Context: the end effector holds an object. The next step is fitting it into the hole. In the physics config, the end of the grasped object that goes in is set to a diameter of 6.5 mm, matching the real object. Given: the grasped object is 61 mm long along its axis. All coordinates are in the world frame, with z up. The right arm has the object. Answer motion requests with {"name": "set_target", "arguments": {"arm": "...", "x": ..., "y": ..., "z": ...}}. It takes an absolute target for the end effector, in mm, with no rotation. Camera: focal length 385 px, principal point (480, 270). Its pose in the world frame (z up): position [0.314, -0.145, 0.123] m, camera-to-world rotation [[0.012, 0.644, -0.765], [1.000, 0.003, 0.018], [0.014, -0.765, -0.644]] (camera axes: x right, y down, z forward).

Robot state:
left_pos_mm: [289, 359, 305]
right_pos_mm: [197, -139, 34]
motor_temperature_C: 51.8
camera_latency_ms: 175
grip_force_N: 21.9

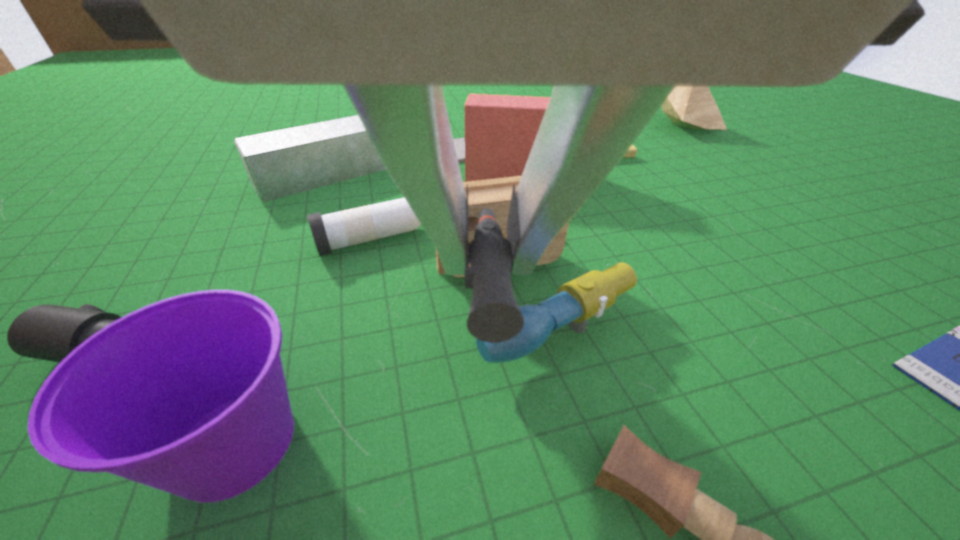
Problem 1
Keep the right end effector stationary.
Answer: {"name": "set_target", "arguments": {"arm": "right", "x": 197, "y": -139, "z": 34}}
